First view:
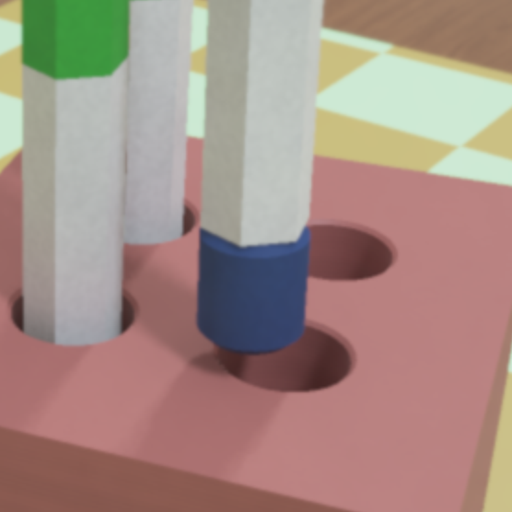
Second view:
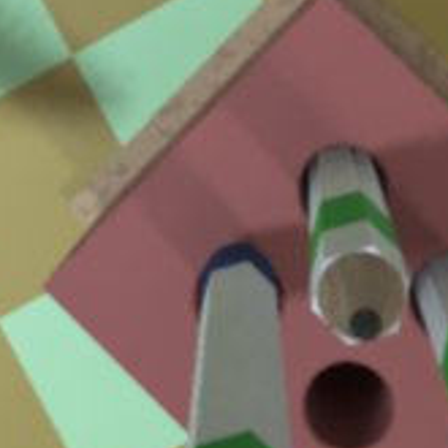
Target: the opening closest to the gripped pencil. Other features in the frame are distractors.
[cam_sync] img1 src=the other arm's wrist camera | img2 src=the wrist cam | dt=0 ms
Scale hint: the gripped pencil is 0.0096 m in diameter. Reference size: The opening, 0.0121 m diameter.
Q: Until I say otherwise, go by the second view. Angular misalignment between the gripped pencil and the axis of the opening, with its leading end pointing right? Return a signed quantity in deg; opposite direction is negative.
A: -2.8

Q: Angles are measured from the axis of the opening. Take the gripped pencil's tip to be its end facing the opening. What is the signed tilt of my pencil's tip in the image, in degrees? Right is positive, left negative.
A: -2.8°

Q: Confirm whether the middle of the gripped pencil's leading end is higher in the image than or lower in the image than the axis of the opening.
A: Higher

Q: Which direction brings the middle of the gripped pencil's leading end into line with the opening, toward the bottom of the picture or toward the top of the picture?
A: Down
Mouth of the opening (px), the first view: [284, 352]
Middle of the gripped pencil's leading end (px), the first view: [249, 333]
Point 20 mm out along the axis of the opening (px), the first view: [302, 157]
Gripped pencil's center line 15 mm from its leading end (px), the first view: [256, 183]
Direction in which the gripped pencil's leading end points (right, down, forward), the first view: [0.06, 0.89, 0.45]
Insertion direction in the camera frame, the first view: [0.04, 0.87, 0.49]
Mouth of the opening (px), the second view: [238, 299]
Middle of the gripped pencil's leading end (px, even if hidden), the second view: [238, 276]
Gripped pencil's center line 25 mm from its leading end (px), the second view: [238, 329]
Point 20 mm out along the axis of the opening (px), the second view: [230, 342]
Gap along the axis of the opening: 3 mm
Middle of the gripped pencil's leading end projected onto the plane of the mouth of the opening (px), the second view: [239, 271]
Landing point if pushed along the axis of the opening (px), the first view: [247, 359]

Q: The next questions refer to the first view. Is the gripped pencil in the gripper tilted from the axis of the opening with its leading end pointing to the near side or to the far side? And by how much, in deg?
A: 2.3 deg to the near side

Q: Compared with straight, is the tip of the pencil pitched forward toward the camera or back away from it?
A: The tip is pitched forward toward the camera.

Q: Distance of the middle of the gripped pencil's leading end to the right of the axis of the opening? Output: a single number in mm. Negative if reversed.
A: -3
